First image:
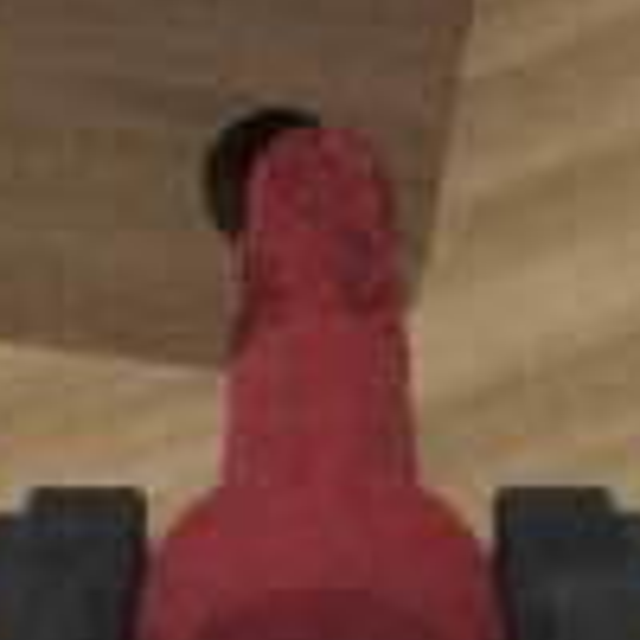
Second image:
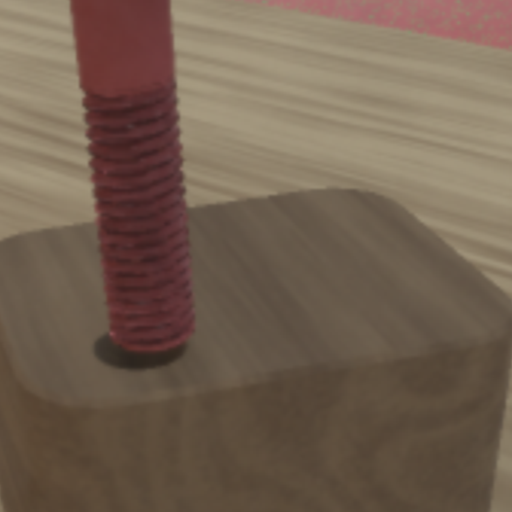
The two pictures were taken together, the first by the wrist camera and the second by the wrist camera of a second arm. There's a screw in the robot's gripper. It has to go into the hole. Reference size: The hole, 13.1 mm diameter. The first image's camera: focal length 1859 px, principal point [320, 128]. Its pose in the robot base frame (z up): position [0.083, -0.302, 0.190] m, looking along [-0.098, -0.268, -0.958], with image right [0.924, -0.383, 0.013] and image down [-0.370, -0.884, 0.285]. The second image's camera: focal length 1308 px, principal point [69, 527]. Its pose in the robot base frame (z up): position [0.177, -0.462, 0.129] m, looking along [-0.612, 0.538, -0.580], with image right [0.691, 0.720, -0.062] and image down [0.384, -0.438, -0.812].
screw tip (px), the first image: [319, 190]
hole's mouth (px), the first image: [280, 184]
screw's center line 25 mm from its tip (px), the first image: [319, 328]
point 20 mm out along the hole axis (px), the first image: [277, 271]
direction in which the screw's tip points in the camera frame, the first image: [0.00, -0.35, 0.94]
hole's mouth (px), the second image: [139, 347]
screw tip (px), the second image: [153, 332]
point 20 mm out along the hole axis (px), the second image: [134, 209]
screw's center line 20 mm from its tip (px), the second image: [139, 191]
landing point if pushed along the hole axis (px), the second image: [153, 355]
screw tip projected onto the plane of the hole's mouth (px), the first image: [319, 176]

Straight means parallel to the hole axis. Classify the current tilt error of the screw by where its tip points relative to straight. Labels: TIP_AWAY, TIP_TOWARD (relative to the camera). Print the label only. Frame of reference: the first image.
TIP_TOWARD

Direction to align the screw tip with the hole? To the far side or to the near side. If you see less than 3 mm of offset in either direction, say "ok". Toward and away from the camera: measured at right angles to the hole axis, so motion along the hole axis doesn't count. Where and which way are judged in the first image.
ok
